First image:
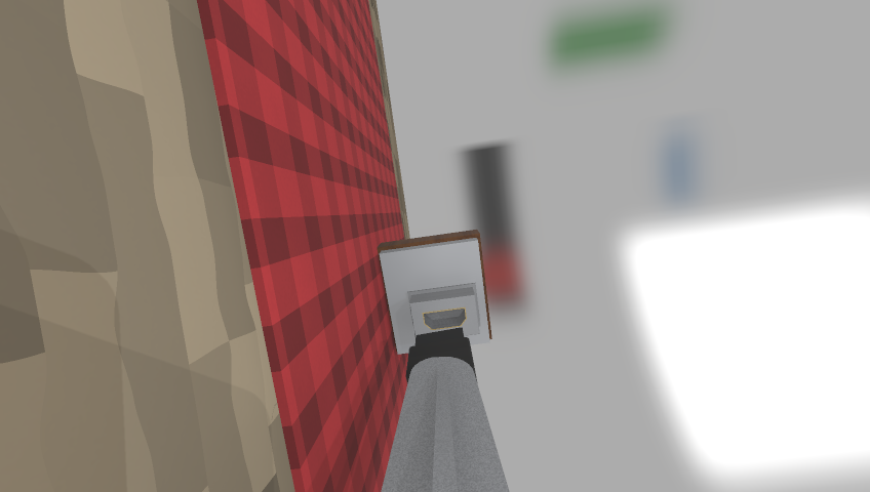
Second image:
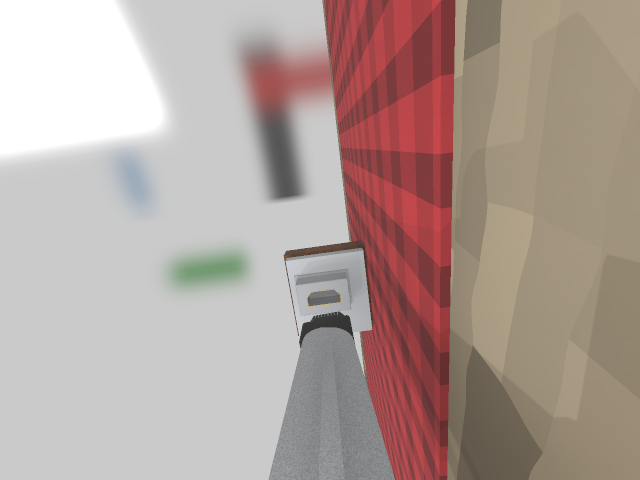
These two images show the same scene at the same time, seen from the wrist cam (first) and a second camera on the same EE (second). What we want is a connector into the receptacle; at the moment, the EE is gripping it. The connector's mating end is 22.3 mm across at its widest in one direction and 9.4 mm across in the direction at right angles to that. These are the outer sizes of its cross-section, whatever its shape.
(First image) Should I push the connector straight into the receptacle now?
Not yet. Swing the connector's tail end 4.4° closer to the camera, pivoting on its tip. Twist it 2.9° clockwise, as seen from its tail end. Shift the connector 2.5 mm right and 2.4 mm farther from the camera. Then push it straight in.
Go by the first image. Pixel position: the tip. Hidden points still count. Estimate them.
(440, 339)
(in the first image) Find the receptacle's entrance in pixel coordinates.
(445, 319)
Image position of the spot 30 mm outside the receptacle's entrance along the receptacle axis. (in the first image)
(446, 346)
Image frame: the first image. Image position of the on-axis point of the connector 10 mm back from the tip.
(441, 351)
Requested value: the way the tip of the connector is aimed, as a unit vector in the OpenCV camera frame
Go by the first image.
[0.00, -0.29, 0.96]
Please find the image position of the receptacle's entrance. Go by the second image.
(323, 297)
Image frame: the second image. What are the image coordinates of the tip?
(327, 320)
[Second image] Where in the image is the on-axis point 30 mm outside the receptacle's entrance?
(323, 319)
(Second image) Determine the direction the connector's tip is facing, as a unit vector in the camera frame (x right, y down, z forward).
[0.02, -0.14, 0.99]
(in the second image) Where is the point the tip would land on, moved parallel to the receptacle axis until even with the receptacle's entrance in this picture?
(327, 300)
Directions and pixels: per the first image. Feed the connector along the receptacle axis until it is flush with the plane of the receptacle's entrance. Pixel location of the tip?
(440, 315)
